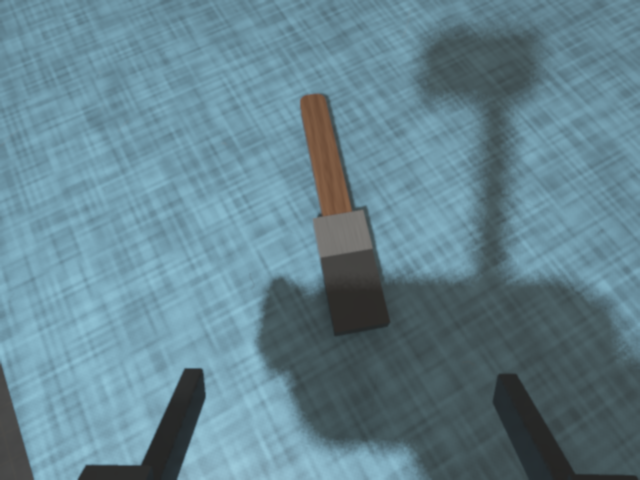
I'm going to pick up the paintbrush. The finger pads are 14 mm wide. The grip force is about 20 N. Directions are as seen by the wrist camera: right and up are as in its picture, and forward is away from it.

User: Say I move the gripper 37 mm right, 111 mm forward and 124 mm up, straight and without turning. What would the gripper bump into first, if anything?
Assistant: Nothing
